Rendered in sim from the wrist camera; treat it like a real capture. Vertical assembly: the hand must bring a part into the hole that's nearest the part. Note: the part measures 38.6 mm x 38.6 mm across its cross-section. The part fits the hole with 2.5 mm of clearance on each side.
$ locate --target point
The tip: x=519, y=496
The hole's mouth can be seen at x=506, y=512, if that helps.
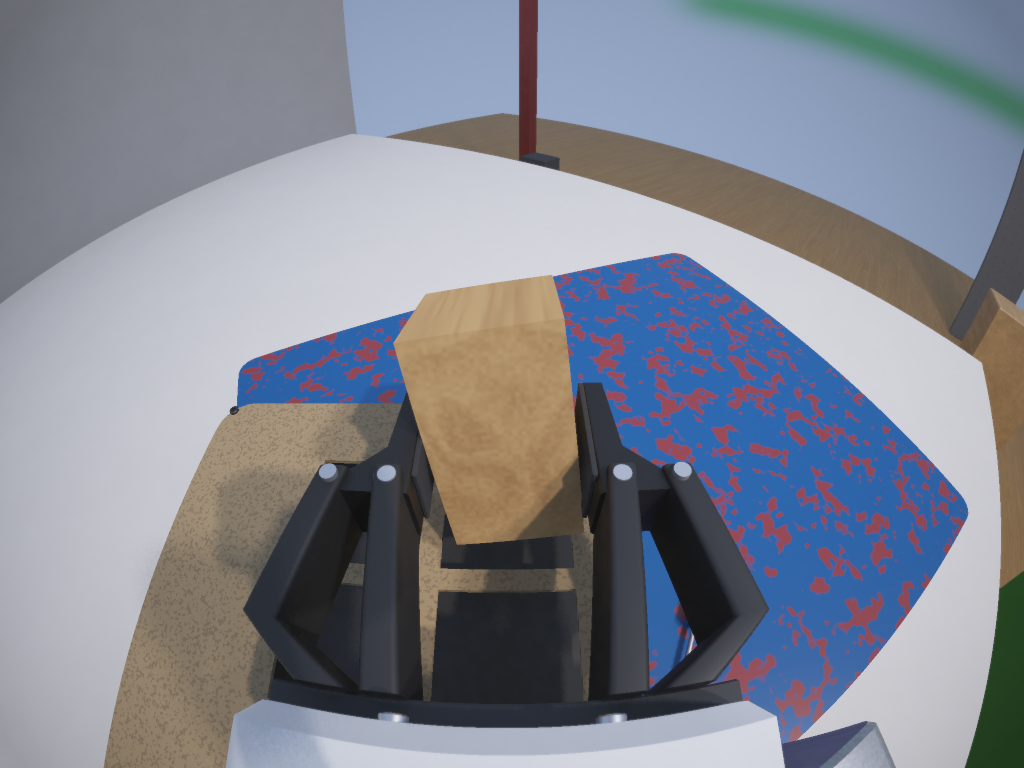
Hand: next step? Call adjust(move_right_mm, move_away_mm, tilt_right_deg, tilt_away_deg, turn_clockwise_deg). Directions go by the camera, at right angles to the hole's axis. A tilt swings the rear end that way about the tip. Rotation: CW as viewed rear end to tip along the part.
adjust(-4.4, -0.4, 8, -15, 0)
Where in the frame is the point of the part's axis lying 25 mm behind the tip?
x=508, y=435
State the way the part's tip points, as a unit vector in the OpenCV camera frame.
[0.15, 0.87, 0.48]
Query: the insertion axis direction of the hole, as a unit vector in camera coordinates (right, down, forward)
[0.00, 0.72, 0.69]
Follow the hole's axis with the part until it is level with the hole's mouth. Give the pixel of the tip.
x=519, y=511
